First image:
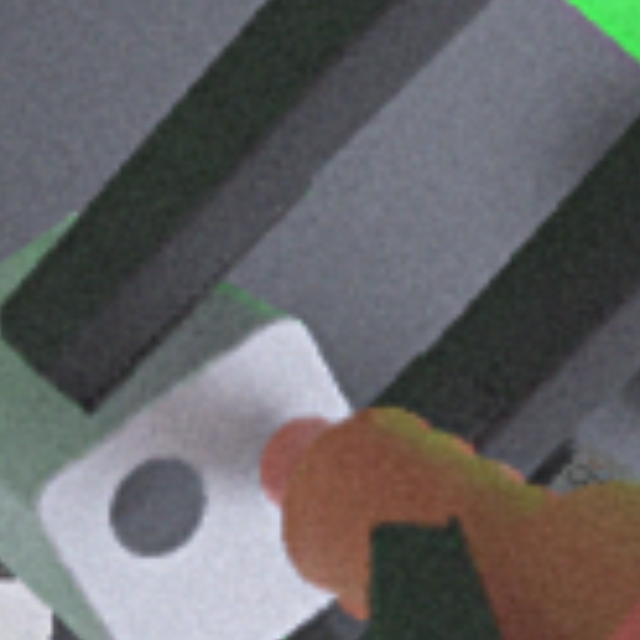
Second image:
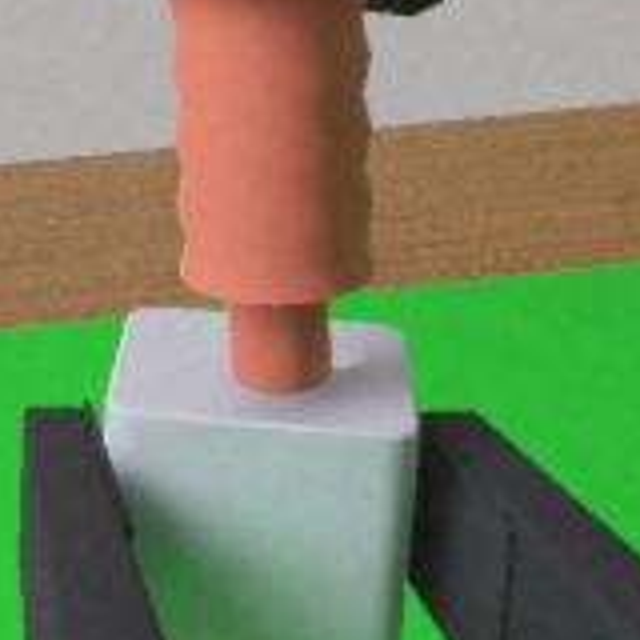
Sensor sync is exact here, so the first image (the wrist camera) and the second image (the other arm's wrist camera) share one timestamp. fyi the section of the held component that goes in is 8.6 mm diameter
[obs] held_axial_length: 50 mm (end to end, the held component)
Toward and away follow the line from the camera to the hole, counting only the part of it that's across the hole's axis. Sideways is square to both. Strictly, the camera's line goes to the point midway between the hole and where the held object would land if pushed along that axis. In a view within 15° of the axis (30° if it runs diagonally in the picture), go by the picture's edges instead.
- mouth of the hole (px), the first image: [158, 507]
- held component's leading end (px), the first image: [300, 461]
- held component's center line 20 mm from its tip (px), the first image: [440, 548]
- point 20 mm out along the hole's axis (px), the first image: [266, 591]
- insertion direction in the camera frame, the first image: [-0.41, -0.19, 0.89]
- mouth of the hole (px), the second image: [317, 350]
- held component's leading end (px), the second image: [280, 374]
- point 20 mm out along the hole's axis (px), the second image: [332, 140]
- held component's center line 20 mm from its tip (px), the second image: [272, 152]
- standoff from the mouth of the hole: 2.0 mm
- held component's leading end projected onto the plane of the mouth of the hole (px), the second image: [279, 395]
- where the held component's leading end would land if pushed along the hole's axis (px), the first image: [289, 454]

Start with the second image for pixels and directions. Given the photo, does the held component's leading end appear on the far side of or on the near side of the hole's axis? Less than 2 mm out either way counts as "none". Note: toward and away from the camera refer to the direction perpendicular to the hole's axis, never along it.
near side

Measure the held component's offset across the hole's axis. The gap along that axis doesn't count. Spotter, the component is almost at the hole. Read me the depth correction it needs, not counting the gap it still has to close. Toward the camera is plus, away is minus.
-12.2 mm

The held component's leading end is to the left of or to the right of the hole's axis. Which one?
left

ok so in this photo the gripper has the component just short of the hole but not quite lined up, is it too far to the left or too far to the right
too far to the left

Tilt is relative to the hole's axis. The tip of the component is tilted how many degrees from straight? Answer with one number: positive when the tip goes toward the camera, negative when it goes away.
-3°

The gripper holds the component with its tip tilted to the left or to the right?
The tip is tilted to the right.
